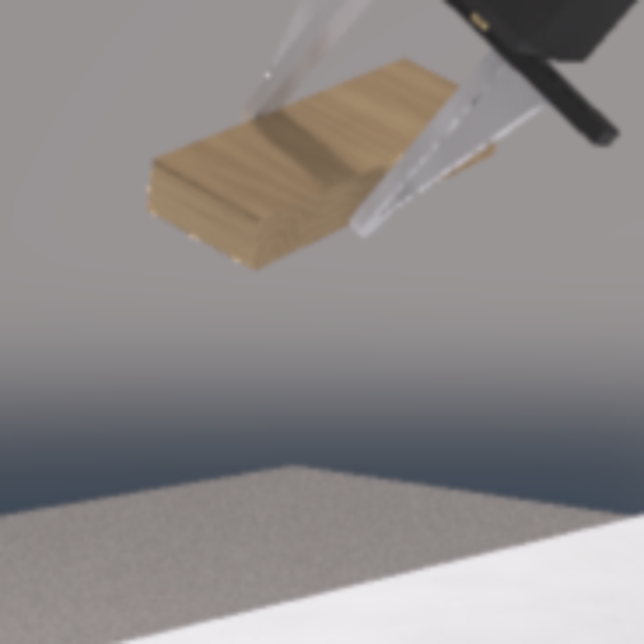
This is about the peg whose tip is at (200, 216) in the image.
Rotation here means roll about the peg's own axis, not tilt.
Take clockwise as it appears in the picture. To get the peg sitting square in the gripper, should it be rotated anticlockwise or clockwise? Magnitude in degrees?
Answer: clockwise, 19°
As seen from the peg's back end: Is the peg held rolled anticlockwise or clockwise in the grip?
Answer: clockwise
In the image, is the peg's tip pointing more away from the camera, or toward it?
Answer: toward
